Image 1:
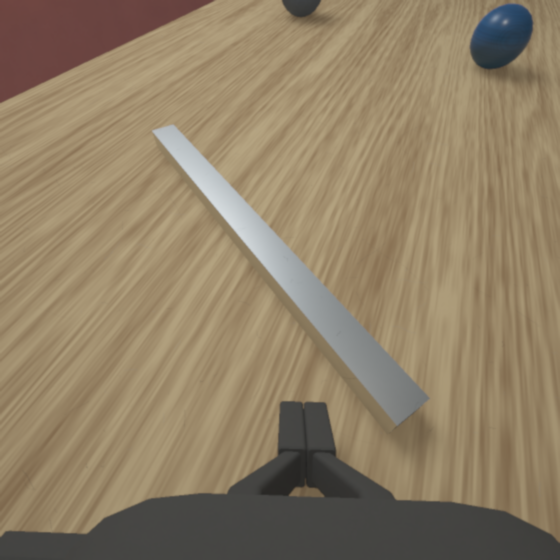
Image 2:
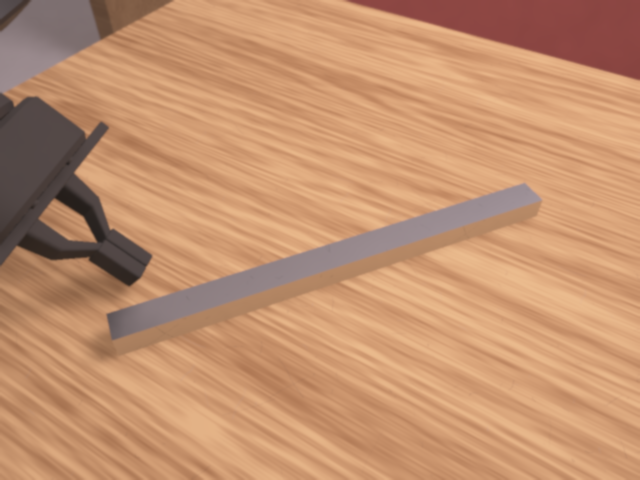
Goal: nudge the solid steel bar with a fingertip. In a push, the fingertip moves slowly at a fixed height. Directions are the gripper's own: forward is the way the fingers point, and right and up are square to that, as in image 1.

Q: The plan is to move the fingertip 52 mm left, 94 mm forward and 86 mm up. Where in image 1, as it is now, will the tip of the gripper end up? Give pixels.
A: [218, 206]

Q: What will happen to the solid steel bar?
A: It slides along with almost no turn.
